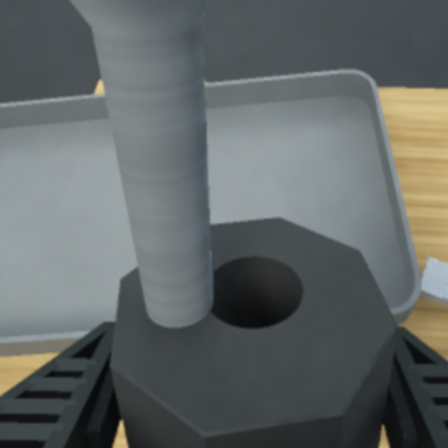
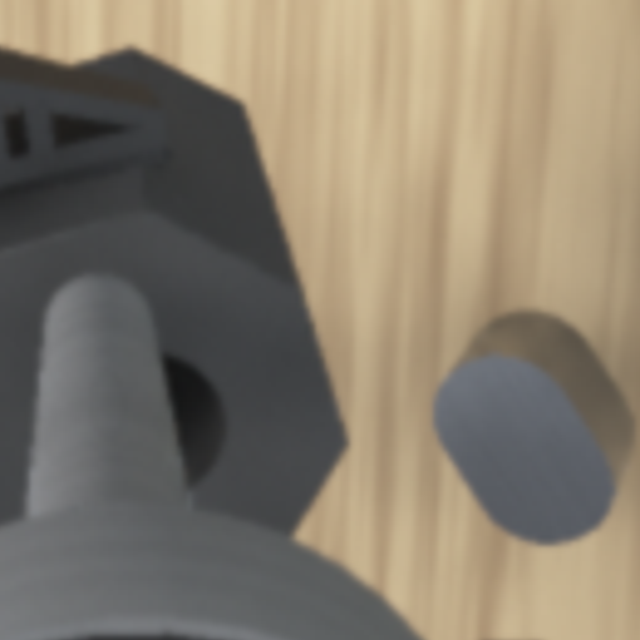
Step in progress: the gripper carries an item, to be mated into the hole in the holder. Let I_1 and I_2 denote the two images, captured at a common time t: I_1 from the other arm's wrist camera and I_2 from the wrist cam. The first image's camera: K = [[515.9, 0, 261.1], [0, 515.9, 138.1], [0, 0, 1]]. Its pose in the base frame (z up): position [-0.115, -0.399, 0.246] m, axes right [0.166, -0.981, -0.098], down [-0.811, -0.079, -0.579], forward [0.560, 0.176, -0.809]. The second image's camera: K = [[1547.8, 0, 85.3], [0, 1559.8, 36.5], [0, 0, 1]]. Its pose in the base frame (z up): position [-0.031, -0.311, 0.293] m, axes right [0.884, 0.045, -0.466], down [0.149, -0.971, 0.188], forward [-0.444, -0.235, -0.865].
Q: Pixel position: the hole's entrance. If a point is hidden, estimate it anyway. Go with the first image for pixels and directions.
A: [253, 289]
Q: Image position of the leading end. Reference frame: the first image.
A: [179, 302]
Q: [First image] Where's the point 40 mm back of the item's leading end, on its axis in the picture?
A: [152, 58]
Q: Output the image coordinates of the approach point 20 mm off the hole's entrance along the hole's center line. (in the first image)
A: [250, 186]
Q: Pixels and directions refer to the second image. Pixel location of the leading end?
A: [98, 324]
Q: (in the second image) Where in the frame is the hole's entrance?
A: [144, 427]
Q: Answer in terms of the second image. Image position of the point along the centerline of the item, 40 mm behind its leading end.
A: [110, 548]
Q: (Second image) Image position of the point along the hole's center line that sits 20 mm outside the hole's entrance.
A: [150, 537]
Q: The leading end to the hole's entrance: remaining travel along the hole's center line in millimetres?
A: 0.3 mm
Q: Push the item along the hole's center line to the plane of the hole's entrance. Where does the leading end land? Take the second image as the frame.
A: [98, 323]
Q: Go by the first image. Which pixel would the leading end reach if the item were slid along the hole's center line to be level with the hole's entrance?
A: [180, 303]
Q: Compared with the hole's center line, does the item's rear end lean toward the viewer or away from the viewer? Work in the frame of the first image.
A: away
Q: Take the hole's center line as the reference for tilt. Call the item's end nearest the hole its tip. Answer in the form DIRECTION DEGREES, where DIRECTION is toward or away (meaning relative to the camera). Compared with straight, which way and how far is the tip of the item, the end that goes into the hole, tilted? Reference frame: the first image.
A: toward 1.6
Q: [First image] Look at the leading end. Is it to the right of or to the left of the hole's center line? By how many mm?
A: left, 11.9 mm
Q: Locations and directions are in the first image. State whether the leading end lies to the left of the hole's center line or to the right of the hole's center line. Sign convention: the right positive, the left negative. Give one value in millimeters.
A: -11.9
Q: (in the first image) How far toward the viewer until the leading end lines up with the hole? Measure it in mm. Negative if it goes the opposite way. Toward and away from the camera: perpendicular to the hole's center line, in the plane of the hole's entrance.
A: -1.5
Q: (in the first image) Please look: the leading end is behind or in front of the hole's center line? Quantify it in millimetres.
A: in front, 1.5 mm
